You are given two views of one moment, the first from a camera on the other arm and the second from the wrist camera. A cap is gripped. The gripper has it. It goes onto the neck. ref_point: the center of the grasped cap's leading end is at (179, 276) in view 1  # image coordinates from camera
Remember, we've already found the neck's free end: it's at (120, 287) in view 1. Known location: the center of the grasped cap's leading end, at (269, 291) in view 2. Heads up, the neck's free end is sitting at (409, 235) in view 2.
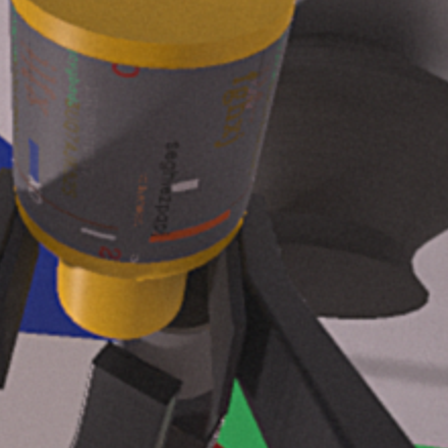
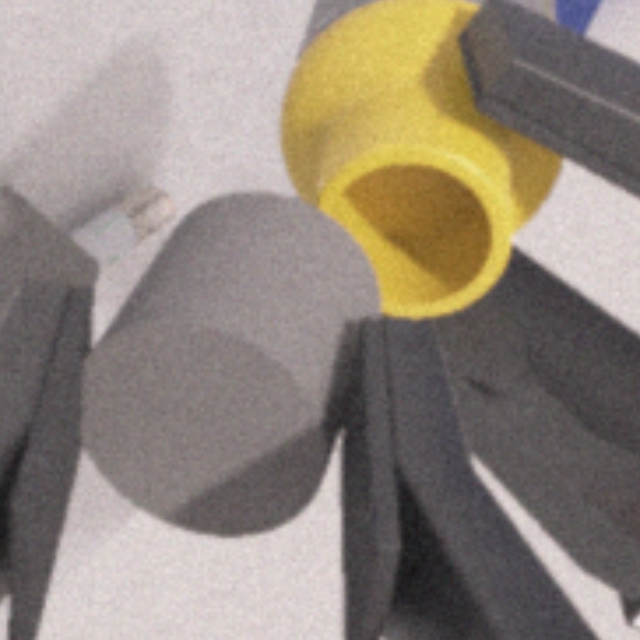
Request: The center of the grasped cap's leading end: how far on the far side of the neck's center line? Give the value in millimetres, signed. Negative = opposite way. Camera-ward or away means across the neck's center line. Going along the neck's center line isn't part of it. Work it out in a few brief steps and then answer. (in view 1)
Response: View 1: leading end at (179, 276), neck at (120, 287)
View 2: leading end at (269, 291), neck at (409, 235)
Let g be the gap along the axis, d the offset away from view 1's camera, and s the offset to the right in view 1
s ≈ 12.9 mm
In view 1 it looks -4.0 mm out along the axis: 0.63 g - 0.77 d + 0.05 s = -4.0
In view 2 it looks -17.7 mm across the axis (right is positive): -0.9 d - 0.43 s = -17.7
Solving: g = 9.1 mm, d = 13.5 mm
Answer: 13.5

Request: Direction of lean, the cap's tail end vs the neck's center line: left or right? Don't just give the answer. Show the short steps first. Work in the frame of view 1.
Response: Leading end at (179, 276)
30 mm back along its center line: (174, 342)
If it were straight, that would be at (166, 351)
The difference has a component of 7.4 px right
At about 3.8 px/mm, that's 7.4 / 3.8 = 1.9 mm
Its tail end leans asin(1.9 / 30) = 4° that way, so its leading end points left
Answer: right

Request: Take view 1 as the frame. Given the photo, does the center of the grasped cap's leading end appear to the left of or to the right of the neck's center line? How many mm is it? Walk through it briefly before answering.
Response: Leading end at (179, 276), neck at (120, 287)
Gap along the axis ≈ 9.1 mm
Pushed straight on, it lands at (183, 250)
Its miss has a component of 57.3 px right
Scale that way ≈ 4.46 px/mm
Offset = 57.3 / 4.46 = 12.8 mm
Answer: 12.8 mm right

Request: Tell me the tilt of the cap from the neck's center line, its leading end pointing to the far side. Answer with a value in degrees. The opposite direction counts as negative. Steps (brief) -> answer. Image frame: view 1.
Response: Leading end at (179, 276)
30 mm back along its center line: (174, 342)
If it were straight, that would be at (166, 351)
The difference has a component of 9.9 px to the far side
At about 3.19 px/mm, that's 9.9 / 3.19 = 3.1 mm
Its tail end leans asin(3.1 / 30) = 6° that way, so its leading end points to the near side
Answer: -6

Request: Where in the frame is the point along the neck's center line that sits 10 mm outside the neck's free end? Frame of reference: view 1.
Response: (117, 316)

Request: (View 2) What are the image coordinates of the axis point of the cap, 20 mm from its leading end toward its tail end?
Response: (225, 377)

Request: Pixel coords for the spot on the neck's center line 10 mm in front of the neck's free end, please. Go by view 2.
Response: (405, 274)

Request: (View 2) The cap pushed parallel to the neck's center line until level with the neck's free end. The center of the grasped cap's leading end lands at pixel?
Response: (278, 256)
